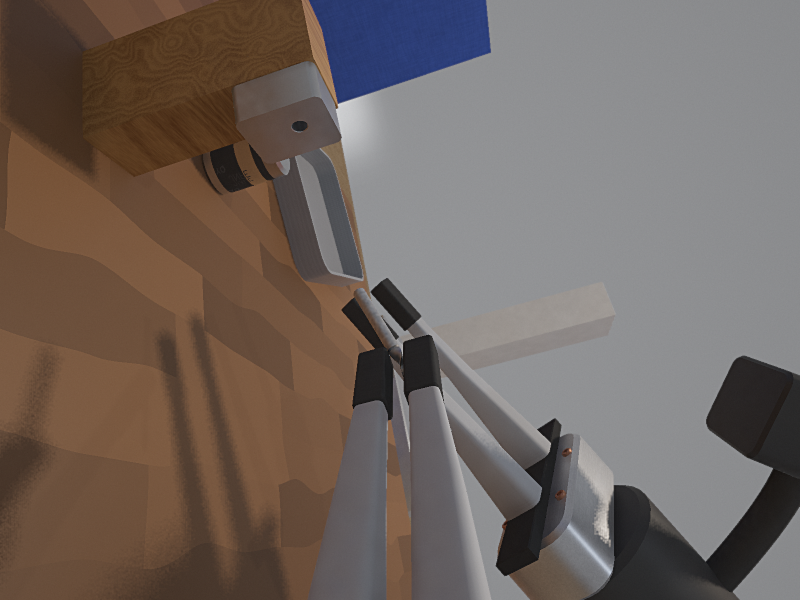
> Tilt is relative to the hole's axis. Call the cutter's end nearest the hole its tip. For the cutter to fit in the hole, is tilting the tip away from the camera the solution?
No

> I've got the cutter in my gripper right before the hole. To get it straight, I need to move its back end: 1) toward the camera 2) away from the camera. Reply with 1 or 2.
2

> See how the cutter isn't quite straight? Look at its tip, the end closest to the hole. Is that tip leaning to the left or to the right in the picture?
Left

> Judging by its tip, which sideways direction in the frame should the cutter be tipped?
Right

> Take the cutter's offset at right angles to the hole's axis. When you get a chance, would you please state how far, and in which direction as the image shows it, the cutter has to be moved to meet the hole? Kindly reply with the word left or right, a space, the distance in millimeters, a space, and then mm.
left 9.4 mm

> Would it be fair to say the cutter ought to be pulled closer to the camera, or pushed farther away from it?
pulled

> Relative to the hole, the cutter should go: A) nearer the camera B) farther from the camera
A

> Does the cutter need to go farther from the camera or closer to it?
Closer to the camera, by 4.4 mm.
